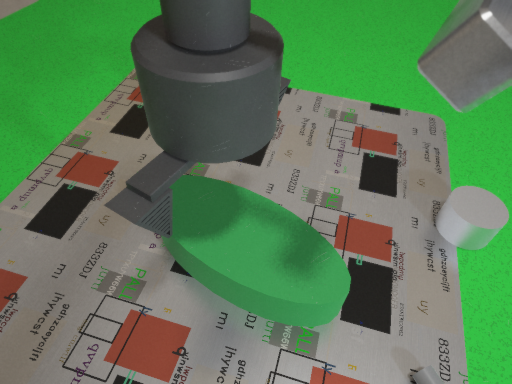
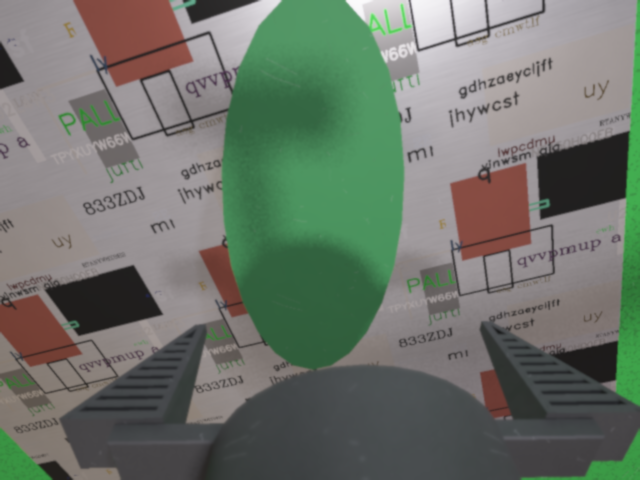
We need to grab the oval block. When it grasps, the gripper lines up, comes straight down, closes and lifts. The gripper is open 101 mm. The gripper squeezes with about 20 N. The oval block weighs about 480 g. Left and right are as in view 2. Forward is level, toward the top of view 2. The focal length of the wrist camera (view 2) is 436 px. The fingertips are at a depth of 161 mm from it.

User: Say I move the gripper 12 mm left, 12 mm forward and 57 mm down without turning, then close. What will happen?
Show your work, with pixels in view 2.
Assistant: Open fingertips: [204, 227] and [419, 225]
Their height above the table: 45 mm
Way in: clear.
Between the pads: nothing. They close 2 mm short of it.
Answer: The fingers miss it, and close on air.

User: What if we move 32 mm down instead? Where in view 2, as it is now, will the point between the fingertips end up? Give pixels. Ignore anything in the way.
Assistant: [339, 277]

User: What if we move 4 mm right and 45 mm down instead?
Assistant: [346, 262]

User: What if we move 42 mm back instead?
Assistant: [341, 405]

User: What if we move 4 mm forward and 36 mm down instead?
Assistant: [339, 265]

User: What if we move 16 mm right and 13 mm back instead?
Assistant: [385, 352]

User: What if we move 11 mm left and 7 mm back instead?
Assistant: [313, 341]

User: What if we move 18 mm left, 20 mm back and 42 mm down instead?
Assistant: [299, 301]

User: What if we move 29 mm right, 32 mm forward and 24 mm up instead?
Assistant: [452, 295]
